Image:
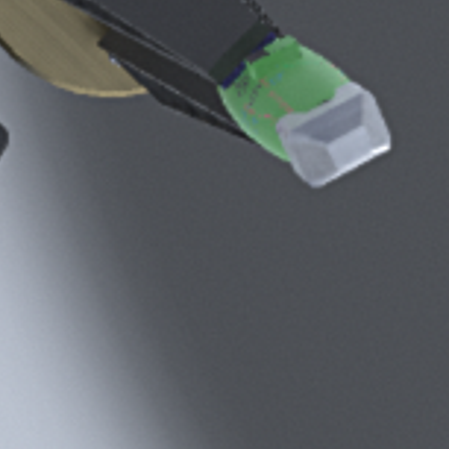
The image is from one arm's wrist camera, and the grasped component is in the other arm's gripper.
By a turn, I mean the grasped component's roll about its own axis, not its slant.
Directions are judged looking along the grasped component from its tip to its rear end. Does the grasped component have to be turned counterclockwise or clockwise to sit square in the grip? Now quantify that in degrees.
counterclockwise, 18.5°
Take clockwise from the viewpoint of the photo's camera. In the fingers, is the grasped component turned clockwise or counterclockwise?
clockwise
